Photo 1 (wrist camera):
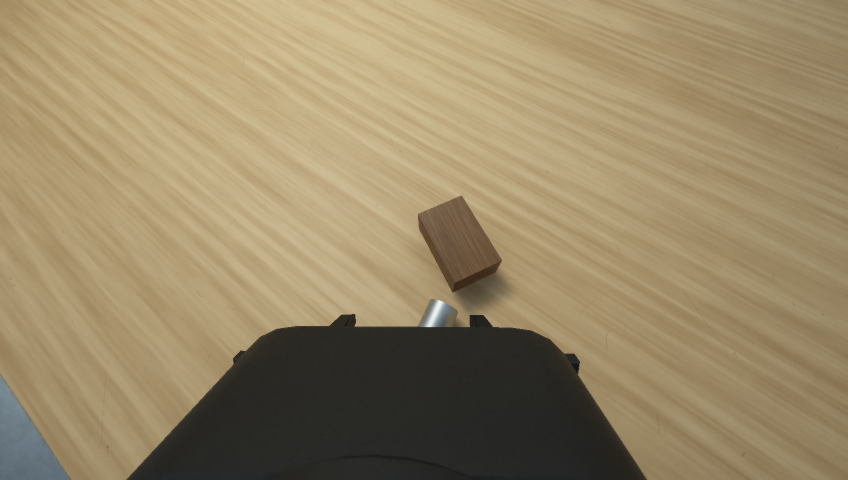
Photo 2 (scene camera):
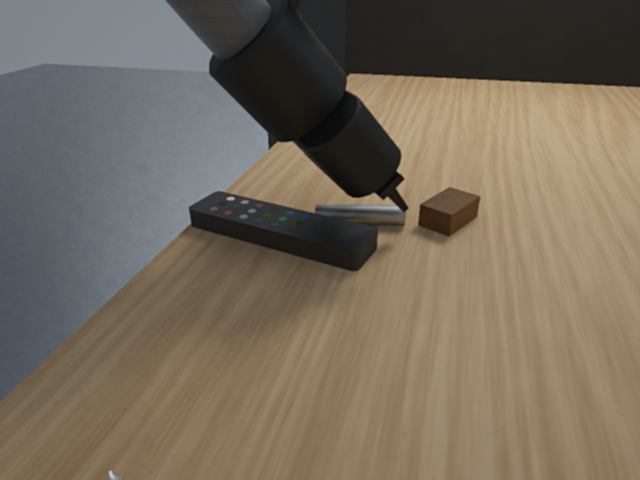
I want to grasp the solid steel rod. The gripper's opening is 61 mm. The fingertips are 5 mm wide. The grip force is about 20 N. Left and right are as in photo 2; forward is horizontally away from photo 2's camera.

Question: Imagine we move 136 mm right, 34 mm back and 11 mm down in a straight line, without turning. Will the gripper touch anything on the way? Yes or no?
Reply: Yes
